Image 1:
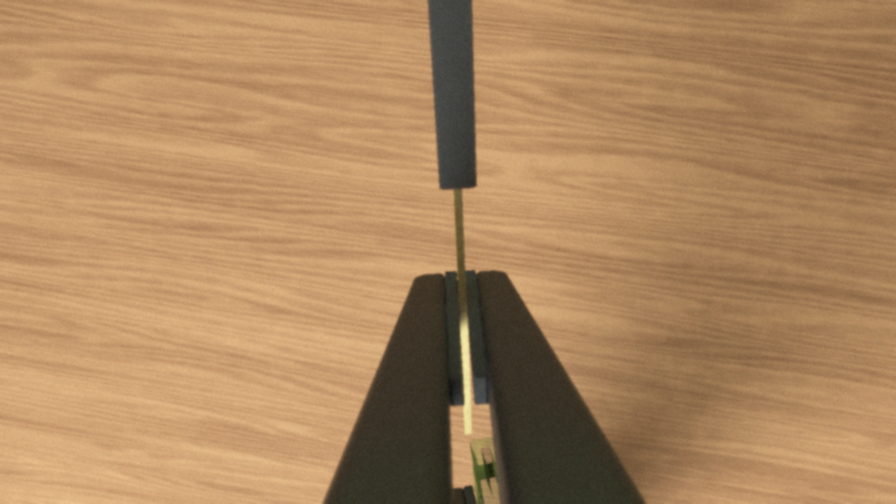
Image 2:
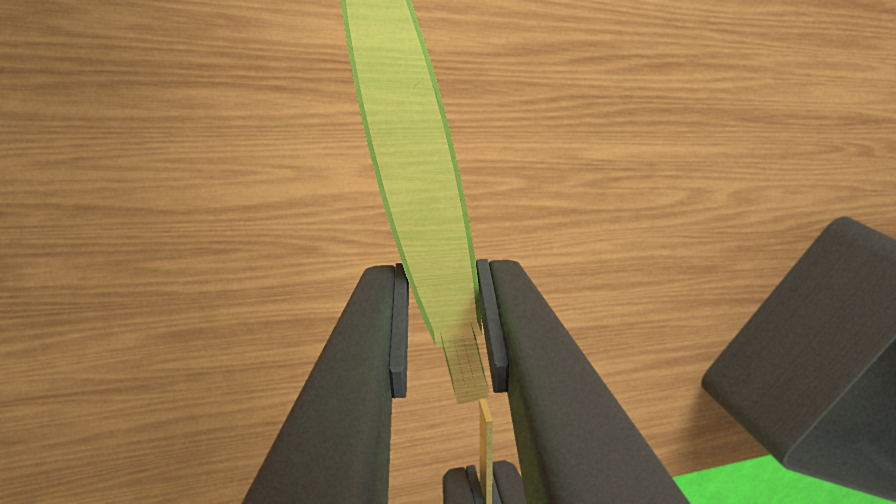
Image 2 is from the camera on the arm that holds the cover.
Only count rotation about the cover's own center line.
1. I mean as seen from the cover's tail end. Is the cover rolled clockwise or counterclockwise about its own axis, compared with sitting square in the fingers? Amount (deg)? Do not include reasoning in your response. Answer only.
2 degrees counterclockwise

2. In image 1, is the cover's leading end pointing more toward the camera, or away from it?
toward
